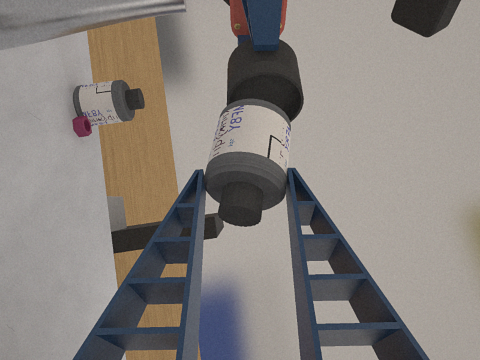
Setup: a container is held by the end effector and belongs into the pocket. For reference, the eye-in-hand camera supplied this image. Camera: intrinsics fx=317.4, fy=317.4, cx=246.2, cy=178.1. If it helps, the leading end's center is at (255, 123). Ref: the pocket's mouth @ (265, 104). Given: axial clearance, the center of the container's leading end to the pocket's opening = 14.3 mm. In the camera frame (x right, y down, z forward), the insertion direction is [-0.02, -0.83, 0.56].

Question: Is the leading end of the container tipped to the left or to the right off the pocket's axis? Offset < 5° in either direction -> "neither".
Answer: right

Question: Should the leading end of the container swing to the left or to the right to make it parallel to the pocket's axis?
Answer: left

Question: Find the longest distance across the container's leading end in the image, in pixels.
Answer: 64 px

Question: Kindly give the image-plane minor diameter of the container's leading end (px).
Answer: 45 px

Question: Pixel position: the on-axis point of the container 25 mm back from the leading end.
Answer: (248, 161)

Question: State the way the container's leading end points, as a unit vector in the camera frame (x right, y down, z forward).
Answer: [0.14, -0.82, 0.56]

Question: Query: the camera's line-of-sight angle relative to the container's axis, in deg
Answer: 46°

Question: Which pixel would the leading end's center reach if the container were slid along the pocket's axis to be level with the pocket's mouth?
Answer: (254, 104)
